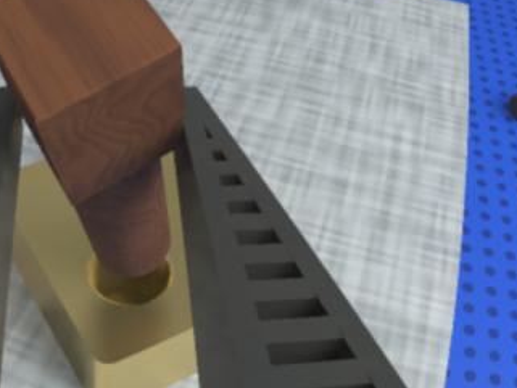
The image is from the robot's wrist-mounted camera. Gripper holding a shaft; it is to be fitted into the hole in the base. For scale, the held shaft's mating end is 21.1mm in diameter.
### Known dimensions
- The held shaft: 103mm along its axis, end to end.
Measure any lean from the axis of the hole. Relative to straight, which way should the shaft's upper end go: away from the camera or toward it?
Its upper end should go away from the camera.

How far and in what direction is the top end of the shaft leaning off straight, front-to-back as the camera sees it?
21° toward the camera

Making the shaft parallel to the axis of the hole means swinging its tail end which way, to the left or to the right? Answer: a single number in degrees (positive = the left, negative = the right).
-6

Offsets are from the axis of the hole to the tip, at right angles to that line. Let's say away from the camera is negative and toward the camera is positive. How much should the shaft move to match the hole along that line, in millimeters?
-1.0 mm

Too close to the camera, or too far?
Too close.

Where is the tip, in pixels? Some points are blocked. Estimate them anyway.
(132, 241)

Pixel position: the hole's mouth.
(130, 270)

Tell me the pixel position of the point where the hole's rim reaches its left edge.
(90, 267)

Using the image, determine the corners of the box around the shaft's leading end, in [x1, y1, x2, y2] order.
[101, 212, 163, 271]

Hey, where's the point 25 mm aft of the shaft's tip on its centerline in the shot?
(123, 209)

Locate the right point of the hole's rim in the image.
(170, 272)

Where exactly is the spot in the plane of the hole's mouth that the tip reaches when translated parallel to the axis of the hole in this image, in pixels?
(130, 272)

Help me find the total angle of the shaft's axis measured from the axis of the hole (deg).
22
